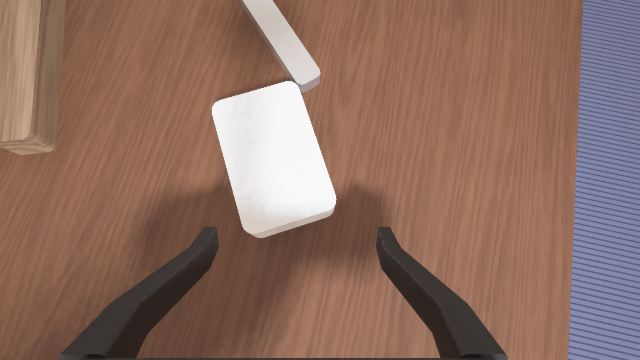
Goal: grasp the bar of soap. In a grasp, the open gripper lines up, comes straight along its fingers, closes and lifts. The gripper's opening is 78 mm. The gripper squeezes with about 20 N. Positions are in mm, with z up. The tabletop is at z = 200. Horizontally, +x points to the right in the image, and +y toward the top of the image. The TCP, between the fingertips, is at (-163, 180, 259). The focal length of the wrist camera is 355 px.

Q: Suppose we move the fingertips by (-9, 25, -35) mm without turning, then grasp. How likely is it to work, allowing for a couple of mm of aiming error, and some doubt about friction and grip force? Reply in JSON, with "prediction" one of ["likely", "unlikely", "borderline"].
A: {"prediction": "borderline"}
